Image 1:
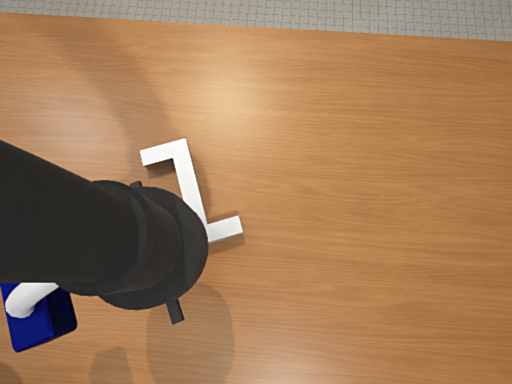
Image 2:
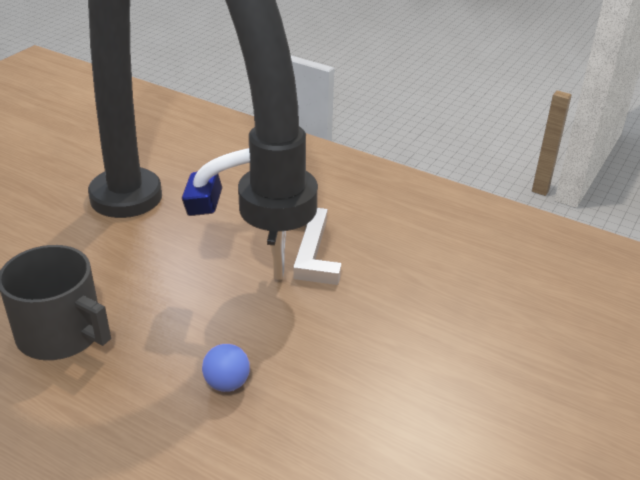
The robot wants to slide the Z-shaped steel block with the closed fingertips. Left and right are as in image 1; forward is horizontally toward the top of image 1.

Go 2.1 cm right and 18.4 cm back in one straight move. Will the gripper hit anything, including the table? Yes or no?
Yes
